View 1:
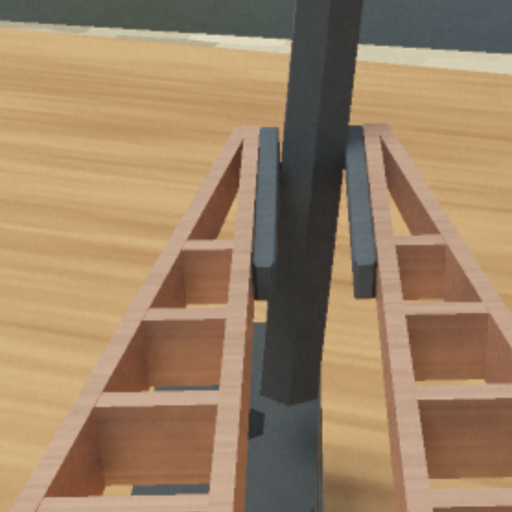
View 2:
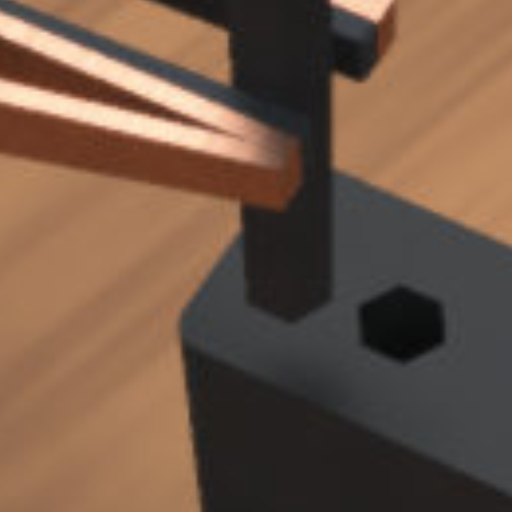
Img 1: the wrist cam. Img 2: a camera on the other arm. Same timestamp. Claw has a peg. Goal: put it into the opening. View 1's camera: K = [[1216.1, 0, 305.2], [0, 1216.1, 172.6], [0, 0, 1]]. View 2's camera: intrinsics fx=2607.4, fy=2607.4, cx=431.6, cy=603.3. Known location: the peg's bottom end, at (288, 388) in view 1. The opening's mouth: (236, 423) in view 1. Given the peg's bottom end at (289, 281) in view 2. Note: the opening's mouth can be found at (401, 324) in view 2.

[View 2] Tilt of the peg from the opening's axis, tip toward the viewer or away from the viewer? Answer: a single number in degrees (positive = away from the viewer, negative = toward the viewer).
8
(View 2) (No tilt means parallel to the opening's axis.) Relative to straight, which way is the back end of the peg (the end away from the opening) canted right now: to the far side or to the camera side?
Camera side
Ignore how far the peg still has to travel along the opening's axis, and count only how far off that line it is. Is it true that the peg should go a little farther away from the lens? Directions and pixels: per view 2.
Yes
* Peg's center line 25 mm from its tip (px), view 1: (305, 221)
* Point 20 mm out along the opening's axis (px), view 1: (229, 308)
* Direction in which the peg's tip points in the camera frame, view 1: [-0.09, 0.91, 0.39]
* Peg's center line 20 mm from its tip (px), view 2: (284, 166)
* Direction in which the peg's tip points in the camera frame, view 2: [-0.03, 0.36, 0.93]
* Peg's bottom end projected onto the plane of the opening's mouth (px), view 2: (293, 356)
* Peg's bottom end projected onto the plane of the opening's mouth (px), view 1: (291, 457)
